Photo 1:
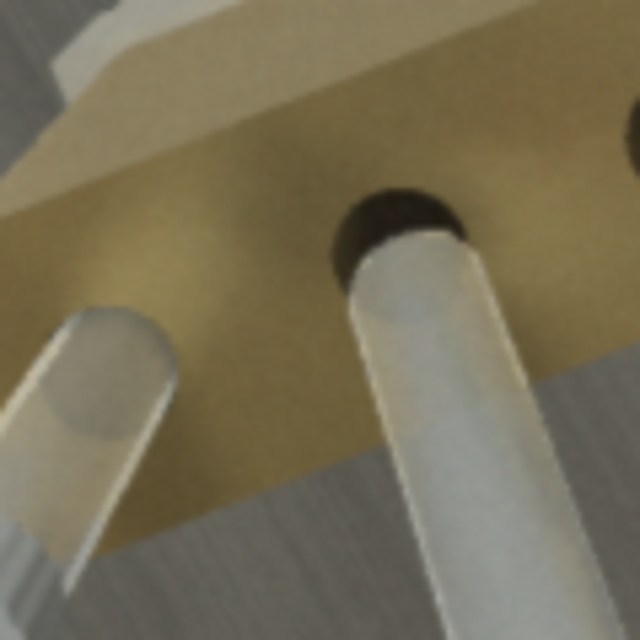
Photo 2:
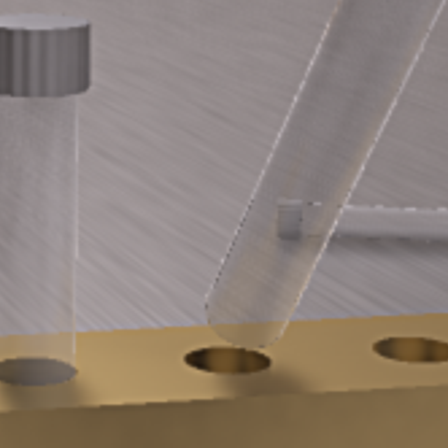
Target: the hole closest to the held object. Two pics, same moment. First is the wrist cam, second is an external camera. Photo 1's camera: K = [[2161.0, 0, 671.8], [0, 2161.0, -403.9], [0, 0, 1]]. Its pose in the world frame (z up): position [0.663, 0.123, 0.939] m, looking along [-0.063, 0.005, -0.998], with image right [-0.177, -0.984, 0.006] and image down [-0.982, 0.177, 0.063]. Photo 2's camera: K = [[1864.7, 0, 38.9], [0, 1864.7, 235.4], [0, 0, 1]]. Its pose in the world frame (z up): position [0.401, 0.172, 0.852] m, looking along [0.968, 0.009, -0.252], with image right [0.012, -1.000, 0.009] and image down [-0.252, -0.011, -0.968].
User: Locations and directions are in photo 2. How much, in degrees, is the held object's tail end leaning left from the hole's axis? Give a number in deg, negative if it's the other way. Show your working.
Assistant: Leading end at (241,322)
30 mm back along its center line: (334,122)
If it were straight, that would be at (251,66)
The difference has a component of 83.2 px right
At about 9.22 px/mm, that's 83.2 / 9.22 = 9.0 mm
Its tail end leans asin(9.0 / 30) = 17° that way, so its leading end points left
So: -17
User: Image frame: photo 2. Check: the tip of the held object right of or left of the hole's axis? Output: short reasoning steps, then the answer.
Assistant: Leading end at (241,322), hole at (227,360)
Gap along the axis ≈ 4.8 mm
Pushed straight in, it lands at (239,361)
Its miss has a component of 12.3 px right
Scale that way ≈ 8.59 px/mm
Offset = 12.3 / 8.59 = 1.4 mm
So: Right
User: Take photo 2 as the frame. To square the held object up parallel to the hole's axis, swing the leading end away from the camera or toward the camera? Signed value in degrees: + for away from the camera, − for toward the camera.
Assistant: -24
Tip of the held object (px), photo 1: (413,280)
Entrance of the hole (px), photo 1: (401,255)
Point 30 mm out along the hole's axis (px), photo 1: (341,440)
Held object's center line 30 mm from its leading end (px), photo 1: (530,623)
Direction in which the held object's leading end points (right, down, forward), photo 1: [-0.34, -0.41, 0.85]
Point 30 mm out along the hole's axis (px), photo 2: (236,108)
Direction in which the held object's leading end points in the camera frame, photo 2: [-0.26, 0.74, 0.62]
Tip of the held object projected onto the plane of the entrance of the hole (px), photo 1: (420,255)
